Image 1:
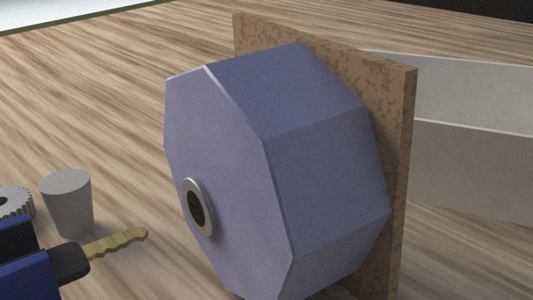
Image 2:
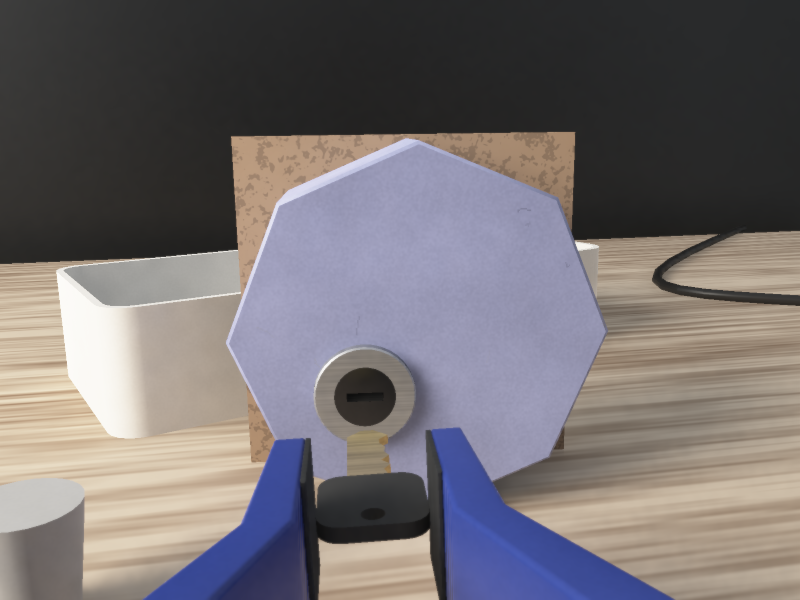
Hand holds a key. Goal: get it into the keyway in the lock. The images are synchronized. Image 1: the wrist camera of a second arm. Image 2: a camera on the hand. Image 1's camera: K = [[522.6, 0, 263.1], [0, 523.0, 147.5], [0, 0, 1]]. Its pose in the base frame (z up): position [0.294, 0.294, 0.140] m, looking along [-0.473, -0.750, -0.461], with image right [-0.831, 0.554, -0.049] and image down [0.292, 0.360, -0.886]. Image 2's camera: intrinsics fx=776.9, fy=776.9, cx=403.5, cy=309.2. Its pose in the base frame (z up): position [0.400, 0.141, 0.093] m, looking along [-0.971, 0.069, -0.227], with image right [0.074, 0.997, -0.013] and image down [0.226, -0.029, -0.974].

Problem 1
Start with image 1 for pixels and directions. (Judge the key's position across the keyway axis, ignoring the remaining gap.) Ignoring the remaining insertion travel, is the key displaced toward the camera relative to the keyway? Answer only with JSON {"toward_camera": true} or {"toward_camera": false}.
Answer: {"toward_camera": false}

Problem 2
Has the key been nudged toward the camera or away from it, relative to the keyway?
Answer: Away from it

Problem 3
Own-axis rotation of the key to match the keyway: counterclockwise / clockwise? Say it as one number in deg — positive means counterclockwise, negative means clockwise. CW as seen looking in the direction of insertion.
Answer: -2

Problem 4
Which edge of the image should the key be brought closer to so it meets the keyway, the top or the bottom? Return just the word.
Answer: top

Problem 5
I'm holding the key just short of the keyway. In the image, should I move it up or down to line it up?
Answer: up
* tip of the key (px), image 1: [146, 230]
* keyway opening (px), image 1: [195, 208]
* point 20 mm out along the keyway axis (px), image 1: [144, 228]
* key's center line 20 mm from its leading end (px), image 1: [90, 252]
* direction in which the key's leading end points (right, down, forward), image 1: [0.83, -0.29, 0.47]
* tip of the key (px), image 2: [367, 434]
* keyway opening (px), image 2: [365, 397]
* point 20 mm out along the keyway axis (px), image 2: [367, 429]
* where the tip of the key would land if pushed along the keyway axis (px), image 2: [364, 402]
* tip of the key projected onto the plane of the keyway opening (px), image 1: [196, 211]
